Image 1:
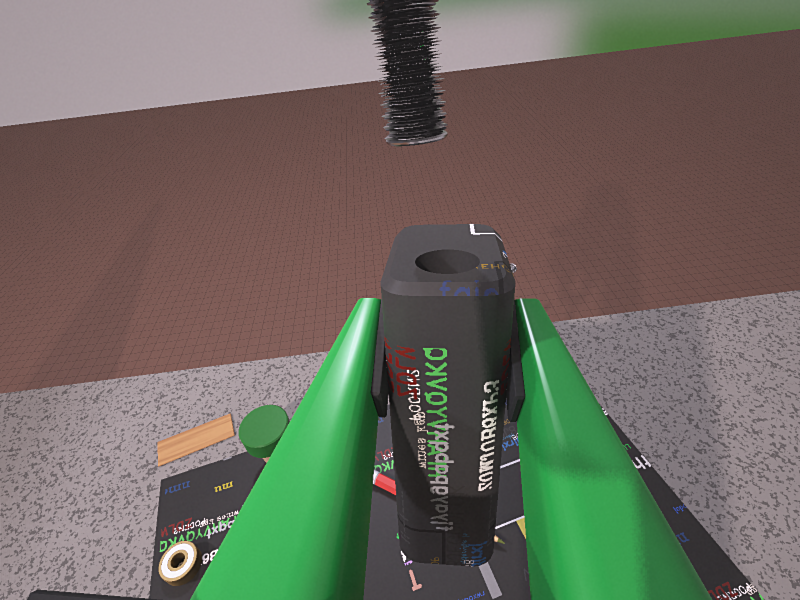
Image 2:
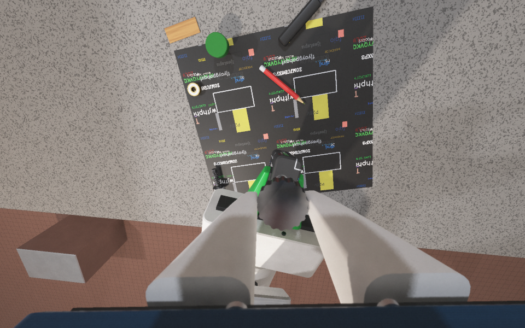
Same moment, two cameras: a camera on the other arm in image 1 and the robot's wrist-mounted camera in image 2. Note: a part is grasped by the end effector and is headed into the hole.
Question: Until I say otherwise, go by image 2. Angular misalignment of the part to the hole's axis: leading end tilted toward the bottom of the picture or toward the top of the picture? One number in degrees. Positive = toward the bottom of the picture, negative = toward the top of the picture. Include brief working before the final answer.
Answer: Leading end at (281, 181)
50 mm back along its center line: (282, 201)
If it were straight, that would be at (289, 201)
The difference has a component of 0.6 px toward the bottom of the picture
At about 1.66 px/mm, that's 0.6 / 1.66 = 0.4 mm
Its tail end leans asin(0.4 / 50) = 0° that way
Final answer: 0
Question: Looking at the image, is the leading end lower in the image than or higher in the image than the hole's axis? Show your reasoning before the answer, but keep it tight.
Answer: Leading end at (281, 181), hole at (283, 184)
Gap along the axis ≈ 21.8 mm
Pushed straight in, it lands at (279, 176)
Its miss has a component of 7.9 px toward the top of the picture
Scale that way ≈ 1.07 px/mm
Offset = 7.9 / 1.07 = 7.4 mm
Final answer: higher
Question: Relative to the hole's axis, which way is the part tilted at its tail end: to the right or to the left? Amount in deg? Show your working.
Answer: Leading end at (281, 181)
50 mm back along its center line: (282, 201)
If it were straight, that would be at (289, 201)
The difference has a component of 7.0 px to the left
At about 1.73 px/mm, that's 7.0 / 1.73 = 4.0 mm
Its tail end leans asin(4.0 / 50) = 5° that way, so its leading end points to the right
Final answer: left, 5°
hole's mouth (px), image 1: (447, 260)
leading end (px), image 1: (416, 140)
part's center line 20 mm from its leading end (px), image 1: (403, 13)
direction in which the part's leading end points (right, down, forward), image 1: [0.13, 0.87, 0.47]
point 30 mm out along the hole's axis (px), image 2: (287, 193)
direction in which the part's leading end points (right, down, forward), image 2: [0.08, -0.15, 0.99]
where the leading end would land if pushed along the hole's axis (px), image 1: (419, 249)
